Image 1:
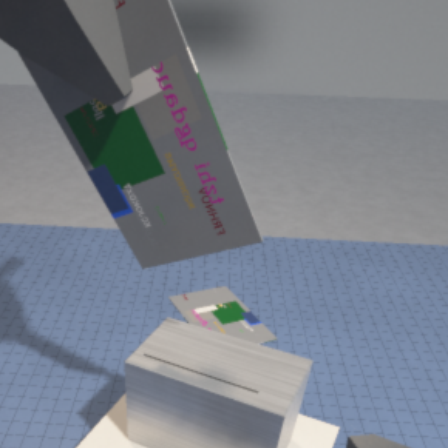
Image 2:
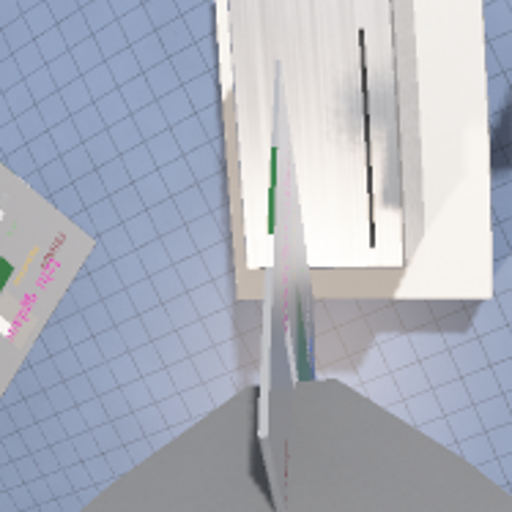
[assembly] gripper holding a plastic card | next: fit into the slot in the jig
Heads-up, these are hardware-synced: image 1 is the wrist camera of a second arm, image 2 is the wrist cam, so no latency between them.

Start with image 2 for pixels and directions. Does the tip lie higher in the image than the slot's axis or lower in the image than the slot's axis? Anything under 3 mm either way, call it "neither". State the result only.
lower
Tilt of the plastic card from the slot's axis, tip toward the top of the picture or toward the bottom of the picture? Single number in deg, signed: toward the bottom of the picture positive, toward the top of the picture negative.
-25
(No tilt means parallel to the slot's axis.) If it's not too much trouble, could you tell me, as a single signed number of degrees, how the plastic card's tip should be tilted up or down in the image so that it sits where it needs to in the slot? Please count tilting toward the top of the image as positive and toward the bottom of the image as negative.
-25°
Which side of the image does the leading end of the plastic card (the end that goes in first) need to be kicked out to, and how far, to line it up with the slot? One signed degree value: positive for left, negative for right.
-13°
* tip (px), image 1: [197, 256]
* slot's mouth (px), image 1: [198, 372]
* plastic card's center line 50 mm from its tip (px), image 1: [131, 121]
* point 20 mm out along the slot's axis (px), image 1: [201, 333]
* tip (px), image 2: [296, 189]
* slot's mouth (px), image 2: [367, 139]
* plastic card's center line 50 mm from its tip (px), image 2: [296, 373]
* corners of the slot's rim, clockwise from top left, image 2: [358, 32], [364, 32], [375, 245], [370, 245]
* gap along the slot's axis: 48.9 mm
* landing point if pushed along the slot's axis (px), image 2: [343, 166]
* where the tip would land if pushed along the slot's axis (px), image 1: [190, 360]
